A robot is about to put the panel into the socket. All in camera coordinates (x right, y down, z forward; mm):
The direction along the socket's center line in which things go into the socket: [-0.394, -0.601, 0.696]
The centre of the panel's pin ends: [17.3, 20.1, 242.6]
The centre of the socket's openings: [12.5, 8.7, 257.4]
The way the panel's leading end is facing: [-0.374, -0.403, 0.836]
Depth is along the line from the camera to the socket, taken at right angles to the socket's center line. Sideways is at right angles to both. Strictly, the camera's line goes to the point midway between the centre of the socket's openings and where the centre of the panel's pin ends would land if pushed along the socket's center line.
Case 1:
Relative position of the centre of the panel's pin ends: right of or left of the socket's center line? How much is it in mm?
2.1 mm left
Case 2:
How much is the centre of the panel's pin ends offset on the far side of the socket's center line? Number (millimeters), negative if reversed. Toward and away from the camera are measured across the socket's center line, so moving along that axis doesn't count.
-2.2
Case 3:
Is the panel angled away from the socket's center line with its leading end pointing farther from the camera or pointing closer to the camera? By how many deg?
13 deg farther
